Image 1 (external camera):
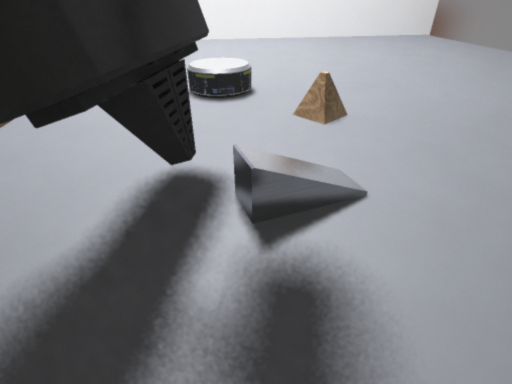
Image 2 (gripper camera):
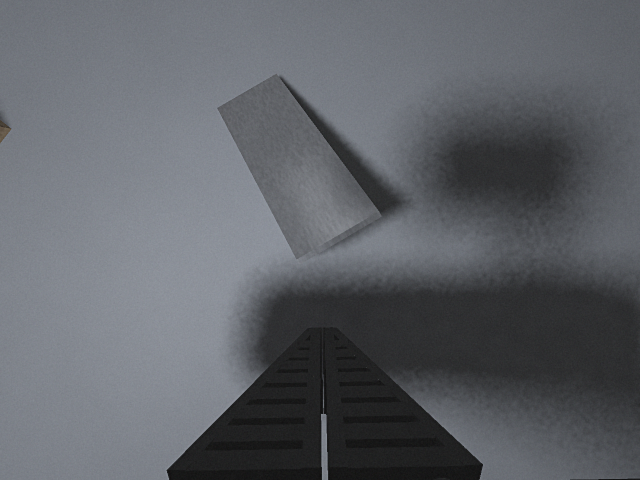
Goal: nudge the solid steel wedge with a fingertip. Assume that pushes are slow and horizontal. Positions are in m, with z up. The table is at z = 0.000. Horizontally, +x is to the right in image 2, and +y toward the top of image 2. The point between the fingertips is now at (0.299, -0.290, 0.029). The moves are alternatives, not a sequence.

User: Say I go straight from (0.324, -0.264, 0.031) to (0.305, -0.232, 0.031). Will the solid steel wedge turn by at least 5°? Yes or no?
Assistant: Yes

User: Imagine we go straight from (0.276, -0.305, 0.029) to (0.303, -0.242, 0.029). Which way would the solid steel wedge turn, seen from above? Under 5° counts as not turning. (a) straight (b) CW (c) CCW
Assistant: c

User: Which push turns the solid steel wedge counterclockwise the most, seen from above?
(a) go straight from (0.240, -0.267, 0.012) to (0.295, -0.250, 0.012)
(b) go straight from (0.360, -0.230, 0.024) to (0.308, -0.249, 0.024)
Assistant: (a)

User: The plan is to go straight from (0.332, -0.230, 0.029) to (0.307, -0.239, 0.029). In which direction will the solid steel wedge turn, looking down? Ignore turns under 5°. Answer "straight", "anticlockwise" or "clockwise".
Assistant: clockwise

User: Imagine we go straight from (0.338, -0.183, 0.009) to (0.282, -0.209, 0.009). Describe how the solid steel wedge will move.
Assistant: It slides, and turns counterclockwise by about 40° (seen from above).

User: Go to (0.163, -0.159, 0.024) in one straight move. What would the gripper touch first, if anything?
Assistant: Nothing
